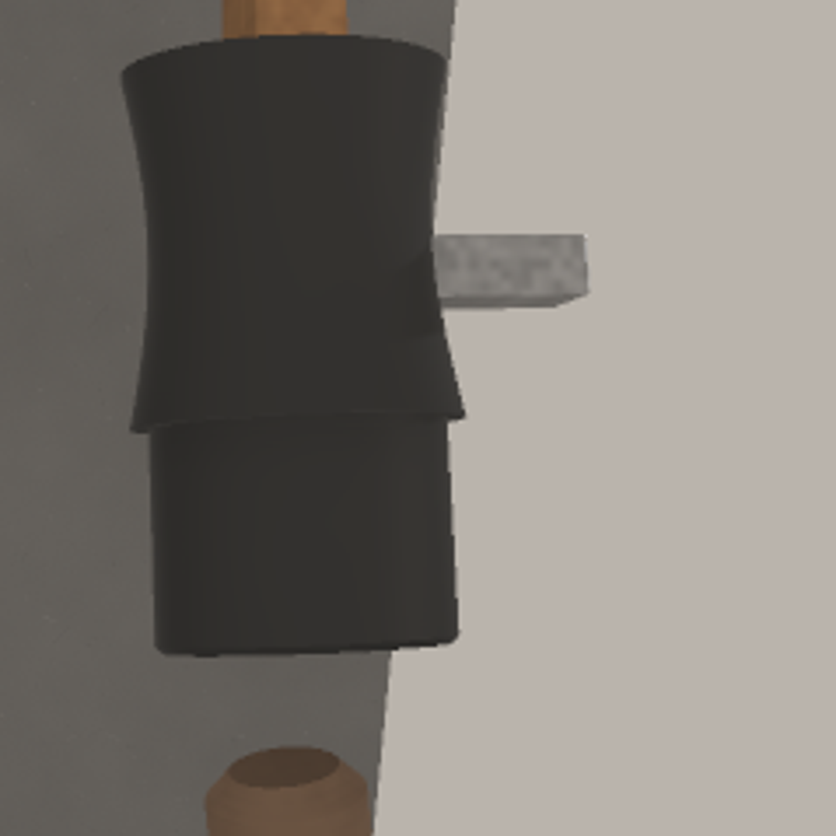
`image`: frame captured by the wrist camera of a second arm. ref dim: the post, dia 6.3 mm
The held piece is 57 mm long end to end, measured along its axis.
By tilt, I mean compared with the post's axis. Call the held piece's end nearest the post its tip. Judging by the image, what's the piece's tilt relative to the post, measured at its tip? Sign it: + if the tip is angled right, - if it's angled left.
-3°
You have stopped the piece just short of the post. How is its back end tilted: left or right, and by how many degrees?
Right, 3°
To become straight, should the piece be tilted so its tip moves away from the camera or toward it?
It should be tilted so its tip moves away from the camera.
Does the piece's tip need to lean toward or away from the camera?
It needs to lean away from the camera.
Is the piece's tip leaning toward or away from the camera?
It's leaning toward the camera.
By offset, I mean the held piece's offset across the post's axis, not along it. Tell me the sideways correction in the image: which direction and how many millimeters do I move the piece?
Left, 1.3 mm
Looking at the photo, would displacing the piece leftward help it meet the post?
Yes
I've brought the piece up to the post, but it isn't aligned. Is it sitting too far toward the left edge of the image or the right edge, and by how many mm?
The right edge, 1.3 mm
